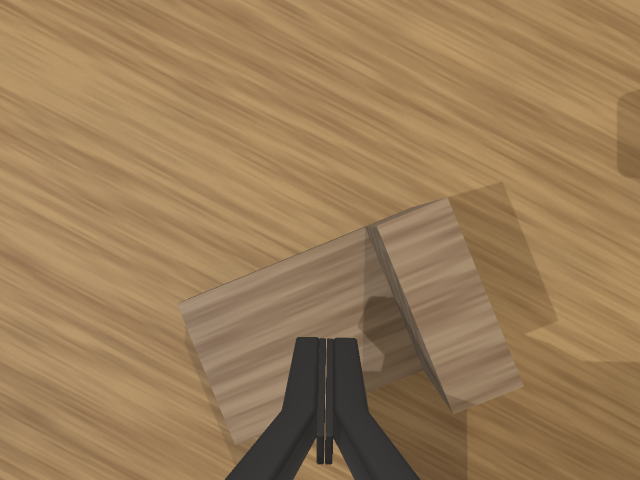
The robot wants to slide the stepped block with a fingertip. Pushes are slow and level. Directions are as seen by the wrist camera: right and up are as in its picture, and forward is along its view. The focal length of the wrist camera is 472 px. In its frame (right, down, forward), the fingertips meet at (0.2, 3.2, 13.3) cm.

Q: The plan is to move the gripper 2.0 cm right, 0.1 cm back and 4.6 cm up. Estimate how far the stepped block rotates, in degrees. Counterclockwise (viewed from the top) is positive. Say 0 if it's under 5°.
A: -17

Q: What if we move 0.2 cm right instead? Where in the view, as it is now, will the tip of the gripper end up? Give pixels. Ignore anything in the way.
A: (333, 352)

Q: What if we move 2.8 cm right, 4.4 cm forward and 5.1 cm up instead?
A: (399, 189)

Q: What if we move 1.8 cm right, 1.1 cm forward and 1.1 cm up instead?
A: (384, 307)

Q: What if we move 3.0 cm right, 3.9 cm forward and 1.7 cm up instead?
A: (406, 280)
